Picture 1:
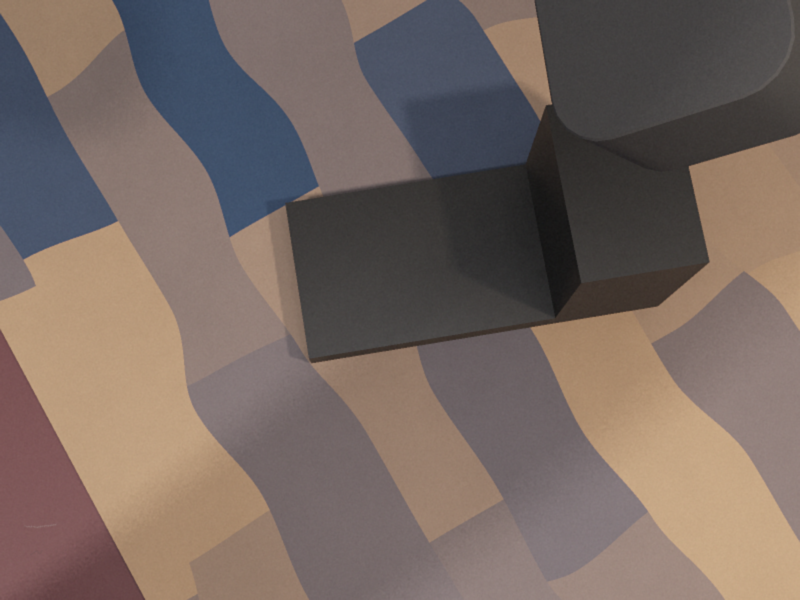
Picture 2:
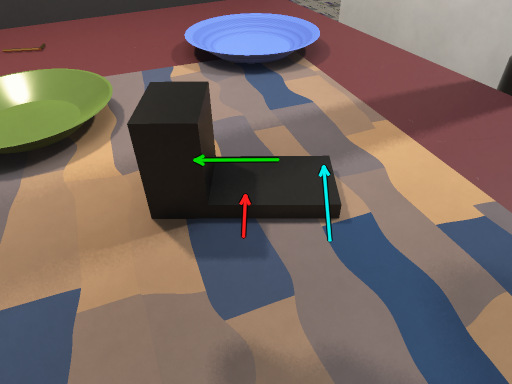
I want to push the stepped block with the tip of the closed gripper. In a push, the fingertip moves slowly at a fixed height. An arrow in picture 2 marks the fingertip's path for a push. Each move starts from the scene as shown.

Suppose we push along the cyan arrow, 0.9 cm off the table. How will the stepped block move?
It slides, and turns counterclockwise by about 30° (seen from above).

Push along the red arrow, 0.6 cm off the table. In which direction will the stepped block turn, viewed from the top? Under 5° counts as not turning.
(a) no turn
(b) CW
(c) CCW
c

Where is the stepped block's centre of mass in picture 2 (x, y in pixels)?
[206, 160]
